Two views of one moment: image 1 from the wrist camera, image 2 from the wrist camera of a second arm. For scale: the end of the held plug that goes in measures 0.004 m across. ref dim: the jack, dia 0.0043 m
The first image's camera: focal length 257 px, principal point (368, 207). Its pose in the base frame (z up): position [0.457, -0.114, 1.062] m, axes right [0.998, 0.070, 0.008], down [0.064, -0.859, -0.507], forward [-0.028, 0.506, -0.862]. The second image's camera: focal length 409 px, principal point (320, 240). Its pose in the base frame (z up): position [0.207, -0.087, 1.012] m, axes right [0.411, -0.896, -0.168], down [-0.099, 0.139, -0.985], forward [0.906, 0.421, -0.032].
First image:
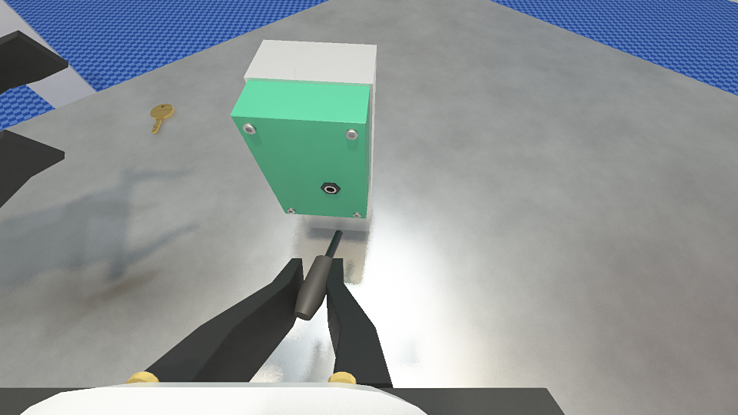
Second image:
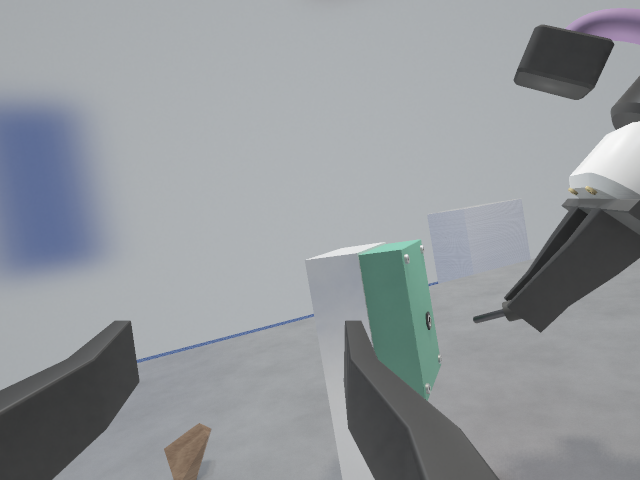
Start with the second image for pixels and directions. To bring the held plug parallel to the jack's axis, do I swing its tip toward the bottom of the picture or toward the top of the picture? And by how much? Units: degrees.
up, 11 degrees
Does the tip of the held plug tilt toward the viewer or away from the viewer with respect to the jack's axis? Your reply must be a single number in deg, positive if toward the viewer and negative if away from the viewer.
-15
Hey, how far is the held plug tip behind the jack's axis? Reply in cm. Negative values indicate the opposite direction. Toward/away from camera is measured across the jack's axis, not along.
+0.81
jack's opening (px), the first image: (330, 189)
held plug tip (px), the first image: (339, 232)
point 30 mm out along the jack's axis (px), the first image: (320, 243)
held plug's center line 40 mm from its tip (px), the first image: (305, 310)
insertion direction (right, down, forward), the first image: [0.07, -0.86, 0.51]
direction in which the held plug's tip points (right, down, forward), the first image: [0.25, -0.68, 0.69]
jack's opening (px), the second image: (429, 320)
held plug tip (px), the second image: (474, 320)
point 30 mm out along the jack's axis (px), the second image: (487, 317)
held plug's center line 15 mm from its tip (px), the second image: (501, 313)
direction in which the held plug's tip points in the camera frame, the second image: [-0.73, 0.36, 0.58]
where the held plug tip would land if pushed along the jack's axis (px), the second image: (432, 322)
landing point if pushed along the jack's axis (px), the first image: (345, 194)
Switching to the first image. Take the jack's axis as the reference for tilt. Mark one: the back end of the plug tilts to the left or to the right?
left
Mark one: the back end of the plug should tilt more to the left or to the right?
right
